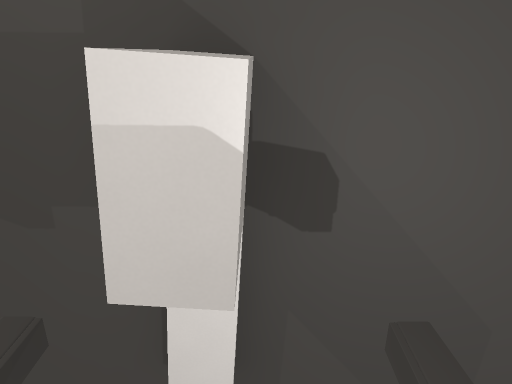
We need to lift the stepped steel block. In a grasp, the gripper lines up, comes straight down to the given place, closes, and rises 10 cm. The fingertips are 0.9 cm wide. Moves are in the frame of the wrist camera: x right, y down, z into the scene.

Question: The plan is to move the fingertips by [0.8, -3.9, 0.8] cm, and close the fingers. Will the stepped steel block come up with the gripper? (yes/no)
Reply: yes

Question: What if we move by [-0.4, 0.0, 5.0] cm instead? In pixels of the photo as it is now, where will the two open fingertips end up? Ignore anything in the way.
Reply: [107, 283] and [330, 285]

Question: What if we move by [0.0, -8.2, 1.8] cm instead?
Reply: [80, 40] and [365, 43]
